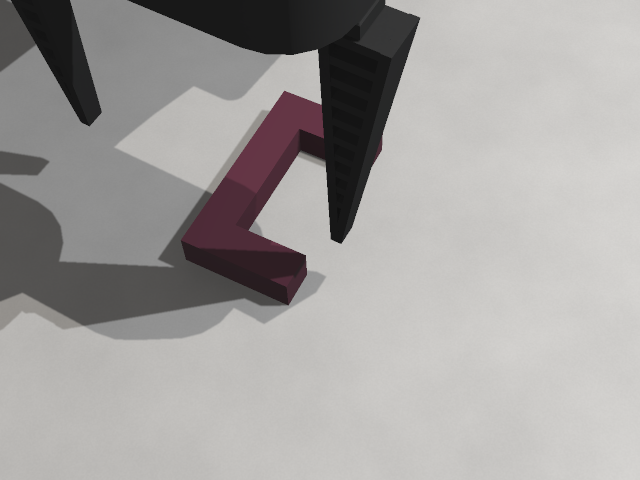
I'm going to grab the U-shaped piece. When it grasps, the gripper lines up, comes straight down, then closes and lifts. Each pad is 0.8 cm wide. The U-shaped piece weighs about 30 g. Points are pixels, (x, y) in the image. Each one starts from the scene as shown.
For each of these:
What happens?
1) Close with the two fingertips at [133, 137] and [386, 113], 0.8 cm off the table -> It slips out as the fingers close.
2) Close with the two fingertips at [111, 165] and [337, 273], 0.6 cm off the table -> It's held firmly, and lifts cleanly.
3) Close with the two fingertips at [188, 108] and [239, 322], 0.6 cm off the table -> It slips out as the fingers close.
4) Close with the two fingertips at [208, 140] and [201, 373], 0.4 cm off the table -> It slips out as the fingers close.
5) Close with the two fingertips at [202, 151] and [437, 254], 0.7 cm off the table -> It's held firmly, and lifts cleanly.
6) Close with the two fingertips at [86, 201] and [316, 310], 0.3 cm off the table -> It slips out as the fingers close.
